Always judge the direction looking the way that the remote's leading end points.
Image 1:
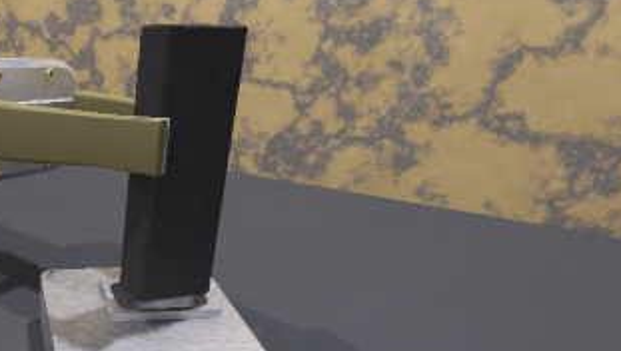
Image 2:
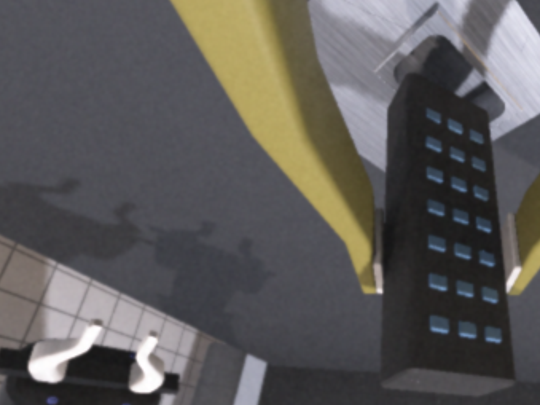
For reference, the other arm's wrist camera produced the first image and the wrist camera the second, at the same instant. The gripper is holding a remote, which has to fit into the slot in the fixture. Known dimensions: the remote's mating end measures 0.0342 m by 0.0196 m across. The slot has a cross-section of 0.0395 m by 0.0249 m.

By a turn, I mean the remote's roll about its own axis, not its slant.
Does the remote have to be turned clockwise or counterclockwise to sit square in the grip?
Counterclockwise

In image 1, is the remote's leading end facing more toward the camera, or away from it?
Away
